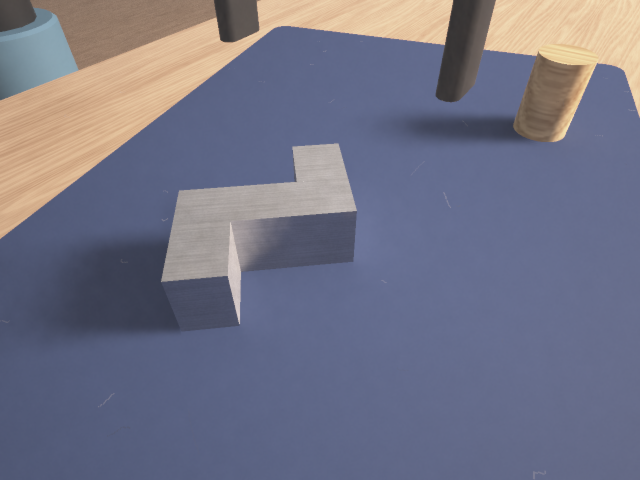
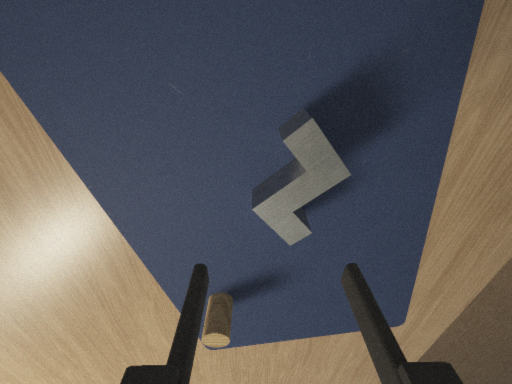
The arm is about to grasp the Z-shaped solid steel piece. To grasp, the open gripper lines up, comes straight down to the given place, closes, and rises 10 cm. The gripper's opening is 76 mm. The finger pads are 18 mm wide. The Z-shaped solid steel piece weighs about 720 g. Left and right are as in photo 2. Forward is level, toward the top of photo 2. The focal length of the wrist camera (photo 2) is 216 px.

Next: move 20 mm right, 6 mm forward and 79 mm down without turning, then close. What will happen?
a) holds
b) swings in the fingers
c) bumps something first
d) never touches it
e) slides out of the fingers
a

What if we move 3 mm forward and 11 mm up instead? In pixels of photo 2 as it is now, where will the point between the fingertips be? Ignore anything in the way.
(278, 287)

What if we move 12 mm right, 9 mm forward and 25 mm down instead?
(290, 231)

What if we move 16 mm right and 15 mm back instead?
(300, 289)

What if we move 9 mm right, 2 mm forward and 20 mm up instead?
(297, 305)

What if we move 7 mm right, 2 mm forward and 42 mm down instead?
(279, 222)

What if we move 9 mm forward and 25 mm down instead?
(272, 231)

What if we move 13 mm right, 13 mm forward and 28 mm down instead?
(292, 223)

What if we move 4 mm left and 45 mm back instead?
(266, 317)
